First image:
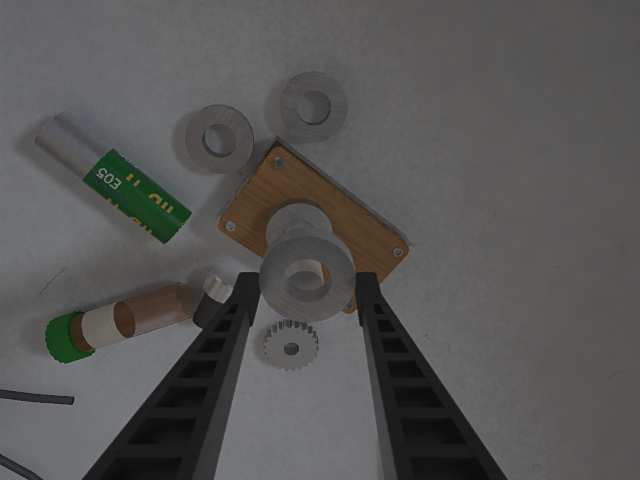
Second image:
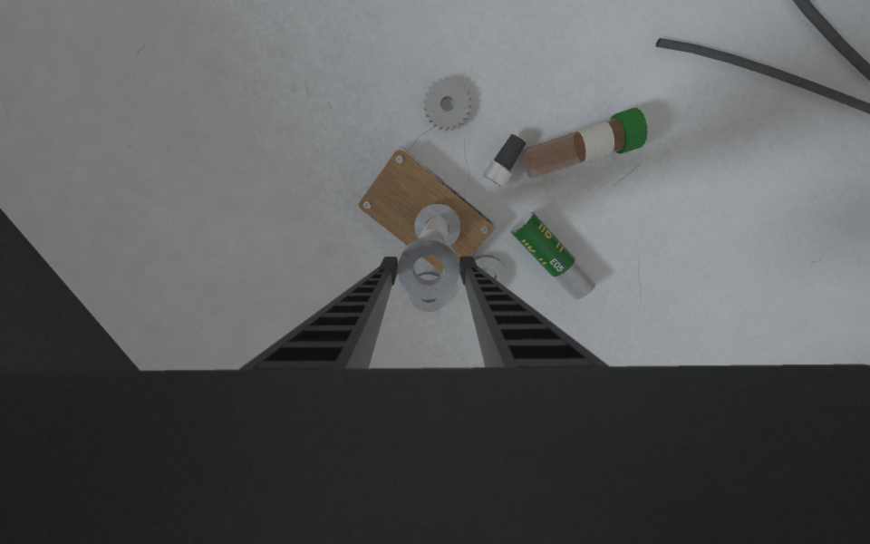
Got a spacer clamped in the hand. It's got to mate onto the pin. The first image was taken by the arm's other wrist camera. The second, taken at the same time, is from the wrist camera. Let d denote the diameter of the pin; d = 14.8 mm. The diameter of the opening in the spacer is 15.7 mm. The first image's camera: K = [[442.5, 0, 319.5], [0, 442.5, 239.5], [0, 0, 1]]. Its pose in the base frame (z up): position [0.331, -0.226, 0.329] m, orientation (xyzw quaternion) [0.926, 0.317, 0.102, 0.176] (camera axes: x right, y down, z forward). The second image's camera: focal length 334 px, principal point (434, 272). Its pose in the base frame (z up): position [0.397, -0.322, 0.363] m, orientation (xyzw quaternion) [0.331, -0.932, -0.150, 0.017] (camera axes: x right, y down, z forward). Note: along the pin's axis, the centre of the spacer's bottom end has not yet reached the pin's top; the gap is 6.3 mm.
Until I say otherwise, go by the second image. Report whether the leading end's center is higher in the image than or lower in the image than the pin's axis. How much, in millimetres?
11.0 mm lower
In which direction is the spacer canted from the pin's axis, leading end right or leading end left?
Left
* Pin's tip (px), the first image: (304, 288)
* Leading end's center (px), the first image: (308, 269)
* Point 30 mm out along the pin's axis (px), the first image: (309, 337)
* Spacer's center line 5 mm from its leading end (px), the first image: (307, 276)
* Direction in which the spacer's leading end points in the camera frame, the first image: [0.00, -0.38, 0.92]
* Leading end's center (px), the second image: (428, 265)
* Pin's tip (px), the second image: (431, 242)
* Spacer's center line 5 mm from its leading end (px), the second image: (428, 268)
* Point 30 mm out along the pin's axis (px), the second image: (426, 256)
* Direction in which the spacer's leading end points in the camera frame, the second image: [-0.01, -0.30, 0.95]
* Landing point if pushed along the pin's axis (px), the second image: (429, 262)
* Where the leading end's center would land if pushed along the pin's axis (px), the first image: (307, 261)
